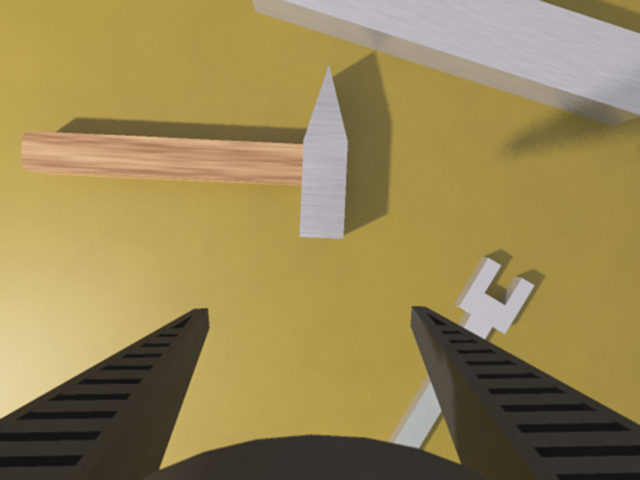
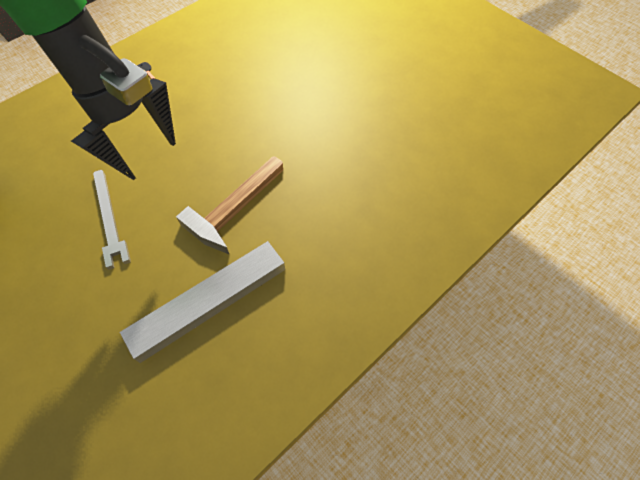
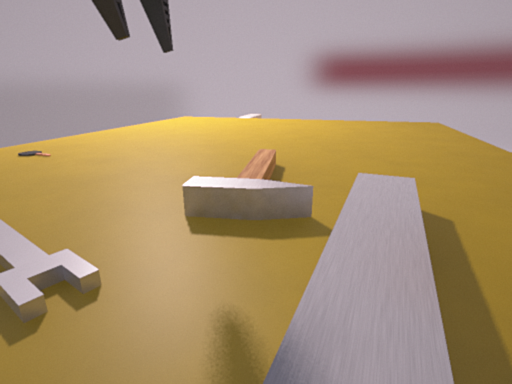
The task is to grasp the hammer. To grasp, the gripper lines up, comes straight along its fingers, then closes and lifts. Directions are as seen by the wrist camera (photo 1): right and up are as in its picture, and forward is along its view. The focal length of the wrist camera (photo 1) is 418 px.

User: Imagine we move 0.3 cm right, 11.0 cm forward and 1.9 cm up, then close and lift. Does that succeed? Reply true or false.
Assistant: false

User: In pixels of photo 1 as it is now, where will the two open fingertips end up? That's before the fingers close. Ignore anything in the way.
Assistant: (262, 252) and (377, 252)

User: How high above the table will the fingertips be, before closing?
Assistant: 1.5 cm

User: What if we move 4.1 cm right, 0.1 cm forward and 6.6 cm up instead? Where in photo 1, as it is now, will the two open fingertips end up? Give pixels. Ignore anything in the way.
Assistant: (327, 126) and (526, 127)

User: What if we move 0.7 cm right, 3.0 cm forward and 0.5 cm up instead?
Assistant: (245, 292) and (413, 291)
